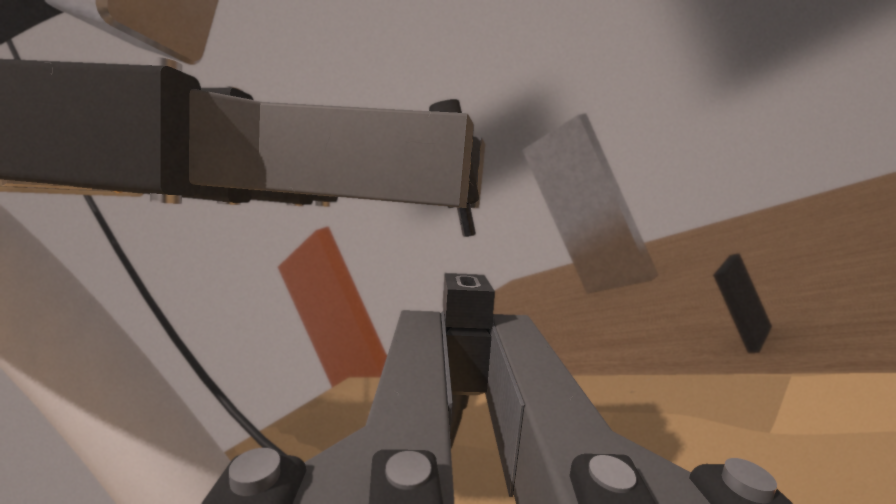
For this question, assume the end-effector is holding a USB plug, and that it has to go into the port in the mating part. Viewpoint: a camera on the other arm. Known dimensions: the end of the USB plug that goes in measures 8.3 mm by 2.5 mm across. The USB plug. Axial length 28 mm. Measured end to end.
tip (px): (469, 236)
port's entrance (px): (467, 281)
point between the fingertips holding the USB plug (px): (474, 170)
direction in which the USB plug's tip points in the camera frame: [0.20, 0.98, 0.06]
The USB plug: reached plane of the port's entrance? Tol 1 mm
no
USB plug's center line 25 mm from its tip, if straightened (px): (477, 117)
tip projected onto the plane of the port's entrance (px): (466, 281)
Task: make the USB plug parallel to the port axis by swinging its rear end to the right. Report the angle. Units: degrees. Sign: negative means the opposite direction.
16
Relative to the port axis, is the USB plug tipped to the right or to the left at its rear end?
left
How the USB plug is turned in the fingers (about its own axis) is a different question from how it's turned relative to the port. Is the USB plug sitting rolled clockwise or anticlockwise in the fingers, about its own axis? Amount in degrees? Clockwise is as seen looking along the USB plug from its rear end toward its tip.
anticlockwise, 14°
